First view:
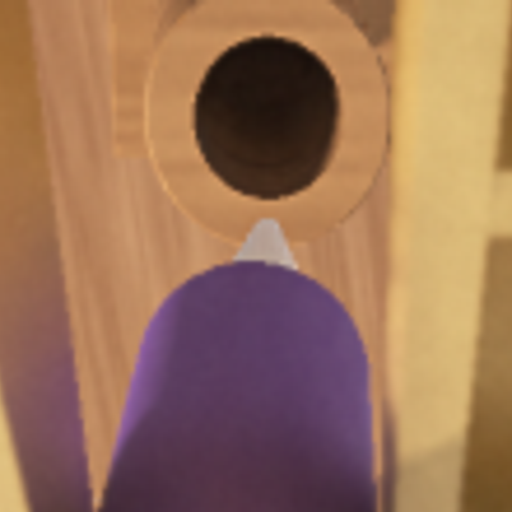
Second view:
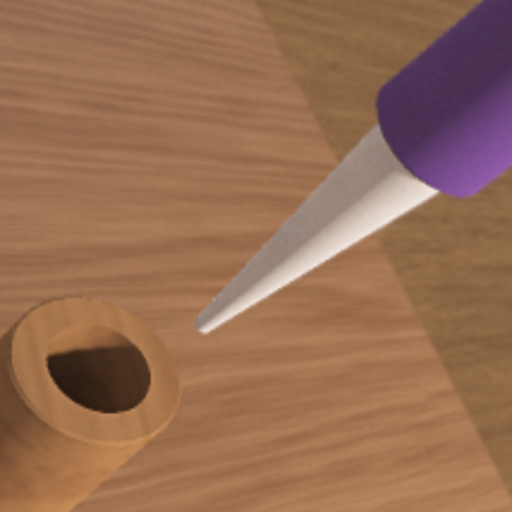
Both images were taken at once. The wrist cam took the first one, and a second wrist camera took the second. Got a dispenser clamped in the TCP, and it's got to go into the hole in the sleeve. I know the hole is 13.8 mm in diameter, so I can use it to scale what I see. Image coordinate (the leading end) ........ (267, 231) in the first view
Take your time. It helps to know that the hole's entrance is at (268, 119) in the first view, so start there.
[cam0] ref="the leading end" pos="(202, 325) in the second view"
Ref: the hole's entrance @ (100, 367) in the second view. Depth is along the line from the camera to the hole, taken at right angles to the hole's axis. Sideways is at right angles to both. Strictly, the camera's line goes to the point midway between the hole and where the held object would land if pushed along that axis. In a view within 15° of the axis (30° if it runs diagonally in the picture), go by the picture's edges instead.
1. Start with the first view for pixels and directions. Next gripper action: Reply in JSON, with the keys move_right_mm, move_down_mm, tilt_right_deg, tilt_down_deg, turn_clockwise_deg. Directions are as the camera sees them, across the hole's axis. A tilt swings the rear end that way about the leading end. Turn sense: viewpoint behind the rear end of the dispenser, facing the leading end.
{"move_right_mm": 0.6, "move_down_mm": -7.0, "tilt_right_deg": 3, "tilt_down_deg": 0, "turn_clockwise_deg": 0}
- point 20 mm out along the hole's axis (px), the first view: (276, 165)
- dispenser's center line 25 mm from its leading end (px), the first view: (260, 306)
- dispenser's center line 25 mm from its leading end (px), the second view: (321, 227)
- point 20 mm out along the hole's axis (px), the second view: (189, 284)
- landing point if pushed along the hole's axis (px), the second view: (151, 371)
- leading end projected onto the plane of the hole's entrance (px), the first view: (263, 201)
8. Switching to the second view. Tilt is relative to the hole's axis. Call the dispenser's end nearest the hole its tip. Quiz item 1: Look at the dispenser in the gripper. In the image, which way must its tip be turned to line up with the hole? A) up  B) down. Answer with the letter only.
B
